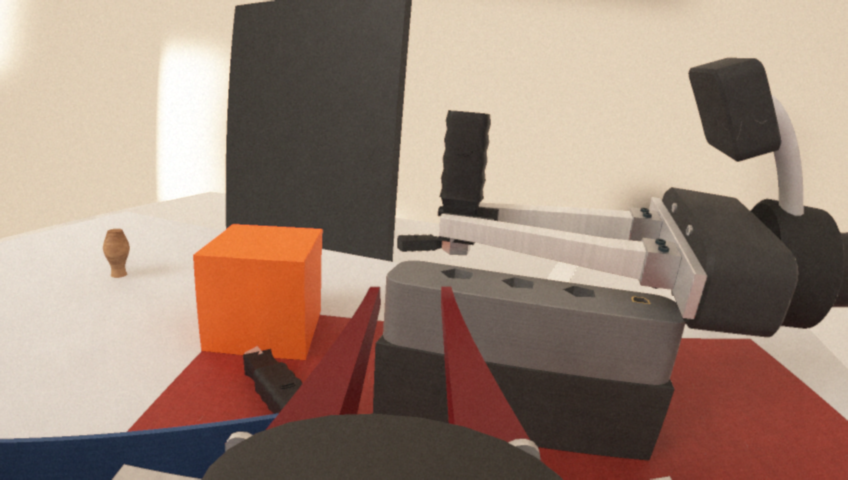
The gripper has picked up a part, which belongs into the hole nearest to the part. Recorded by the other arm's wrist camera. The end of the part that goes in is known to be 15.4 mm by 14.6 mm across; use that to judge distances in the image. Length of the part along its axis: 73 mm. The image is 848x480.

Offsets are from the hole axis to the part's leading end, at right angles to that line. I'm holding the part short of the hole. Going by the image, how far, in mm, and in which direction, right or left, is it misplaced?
1.7 mm, left
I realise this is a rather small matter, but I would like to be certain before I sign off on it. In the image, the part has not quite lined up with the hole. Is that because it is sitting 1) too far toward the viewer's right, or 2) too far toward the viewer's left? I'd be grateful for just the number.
2
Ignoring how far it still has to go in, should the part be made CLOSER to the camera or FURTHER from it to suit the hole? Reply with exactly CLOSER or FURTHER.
CLOSER
